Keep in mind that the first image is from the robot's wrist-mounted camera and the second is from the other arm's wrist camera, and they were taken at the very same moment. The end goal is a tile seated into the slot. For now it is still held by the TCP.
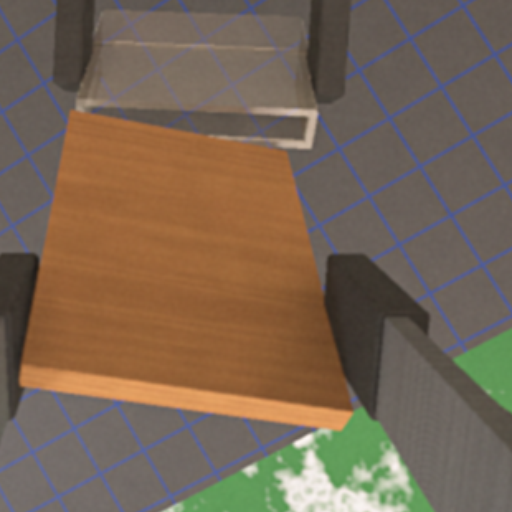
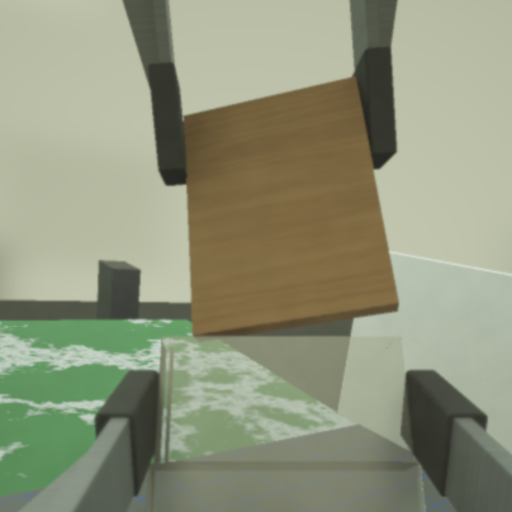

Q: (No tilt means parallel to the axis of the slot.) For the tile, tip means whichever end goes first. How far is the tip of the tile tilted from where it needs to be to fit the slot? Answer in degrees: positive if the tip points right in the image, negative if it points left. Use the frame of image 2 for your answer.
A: +4.3°
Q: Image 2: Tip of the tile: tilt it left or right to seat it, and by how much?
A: Left by 4.3°
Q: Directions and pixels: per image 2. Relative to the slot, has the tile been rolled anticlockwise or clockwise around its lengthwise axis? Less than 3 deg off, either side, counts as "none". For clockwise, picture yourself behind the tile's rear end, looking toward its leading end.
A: clockwise
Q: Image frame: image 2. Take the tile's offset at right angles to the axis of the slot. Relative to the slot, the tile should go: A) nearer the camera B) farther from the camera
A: A
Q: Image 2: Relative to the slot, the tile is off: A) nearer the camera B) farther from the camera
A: B
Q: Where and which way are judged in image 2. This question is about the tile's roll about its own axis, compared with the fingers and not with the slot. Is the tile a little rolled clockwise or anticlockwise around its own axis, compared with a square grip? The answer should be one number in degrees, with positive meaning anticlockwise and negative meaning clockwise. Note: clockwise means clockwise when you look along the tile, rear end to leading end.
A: -11.6
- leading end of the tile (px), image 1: (178,139)
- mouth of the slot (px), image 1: (194,124)
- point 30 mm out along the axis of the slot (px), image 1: (190,179)
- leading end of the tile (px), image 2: (293,323)
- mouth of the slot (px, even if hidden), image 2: (280,344)
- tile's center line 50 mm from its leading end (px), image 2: (279,198)
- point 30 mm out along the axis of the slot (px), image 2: (278,263)
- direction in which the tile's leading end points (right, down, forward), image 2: [0.07, 0.94, -0.35]
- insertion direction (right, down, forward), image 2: [0.00, 0.94, -0.34]
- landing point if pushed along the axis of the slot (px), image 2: (294,345)
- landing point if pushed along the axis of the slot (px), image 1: (179,126)
